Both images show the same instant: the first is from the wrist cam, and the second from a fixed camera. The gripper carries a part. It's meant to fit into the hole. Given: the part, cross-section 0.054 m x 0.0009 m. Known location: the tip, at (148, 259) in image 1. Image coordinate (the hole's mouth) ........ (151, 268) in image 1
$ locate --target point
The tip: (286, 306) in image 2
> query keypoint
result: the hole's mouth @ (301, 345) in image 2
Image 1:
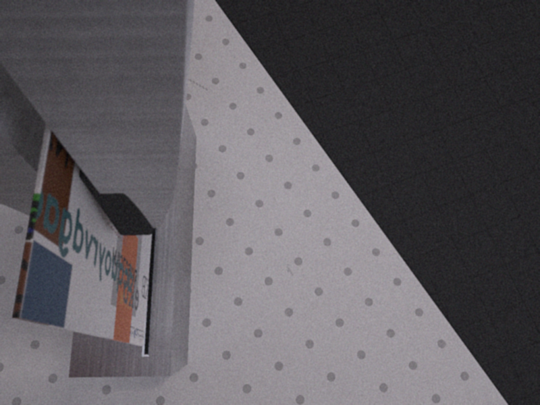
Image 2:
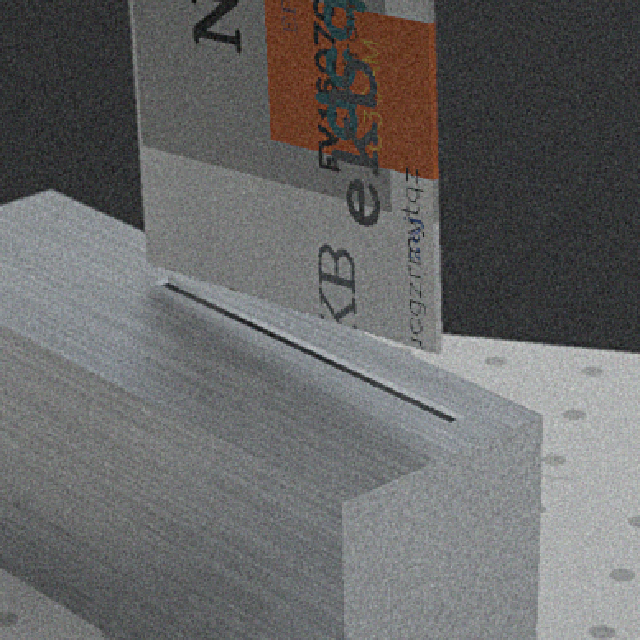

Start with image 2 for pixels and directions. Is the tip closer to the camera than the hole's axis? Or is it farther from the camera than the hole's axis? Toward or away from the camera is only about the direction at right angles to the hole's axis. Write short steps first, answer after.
Image 2: tip at (286, 306), hole at (301, 345)
Image 1: tip at (148, 259), hole at (151, 268)
Let g be the gap along the axis, d the offset away from image 2's camera, and s the offset to the right in image 2
s ≈ -1.7 mm
In image 2 it looks 4.8 mm out along the axis: 0.91 g + 0.42 d = 4.8
In image 1 it looks -2.5 mm across the axis (down is positive): -0.96 d + 0.27 s = -2.5
Solving: g = 4.3 mm, d = 2.1 mm
Answer: farther
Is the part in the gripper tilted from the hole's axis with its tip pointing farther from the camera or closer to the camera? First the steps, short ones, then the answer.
If it were straight, the part would be seen about 66° from end-on
It's seen about 72° from end-on
Its tail end leans 72 - 66 = 6° farther from the camera, so its tip points closer to the camera
Answer: closer
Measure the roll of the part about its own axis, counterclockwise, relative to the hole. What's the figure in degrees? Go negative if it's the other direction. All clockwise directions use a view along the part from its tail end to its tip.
0
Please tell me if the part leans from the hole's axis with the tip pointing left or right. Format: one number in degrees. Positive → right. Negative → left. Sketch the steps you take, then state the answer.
Tip at (286, 306)
30 mm back along its center line: (275, 62)
If it were straight, that would be at (280, 70)
The difference has a component of 4.9 px left
At about 8.52 px/mm, that's 4.9 / 8.52 = 0.6 mm
Its tail end leans asin(0.6 / 30) = 1° that way, so its tip points right
Answer: 1
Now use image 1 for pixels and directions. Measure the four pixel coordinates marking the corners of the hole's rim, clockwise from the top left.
(153, 192), (157, 192), (148, 351), (143, 351)
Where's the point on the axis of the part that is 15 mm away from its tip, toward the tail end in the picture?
(140, 247)
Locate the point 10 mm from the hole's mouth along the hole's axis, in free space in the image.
(143, 265)
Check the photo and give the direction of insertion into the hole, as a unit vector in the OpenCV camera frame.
[-0.05, 0.24, 0.97]
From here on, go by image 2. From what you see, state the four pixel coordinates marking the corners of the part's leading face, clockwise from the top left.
(154, 266), (159, 264), (433, 351), (428, 353)
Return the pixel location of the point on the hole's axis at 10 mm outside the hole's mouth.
(299, 270)
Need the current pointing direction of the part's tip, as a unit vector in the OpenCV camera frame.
[0.03, 0.91, 0.41]
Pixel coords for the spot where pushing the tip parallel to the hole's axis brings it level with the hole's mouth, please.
(287, 338)
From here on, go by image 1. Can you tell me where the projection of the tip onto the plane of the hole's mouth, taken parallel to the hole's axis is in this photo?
(151, 260)
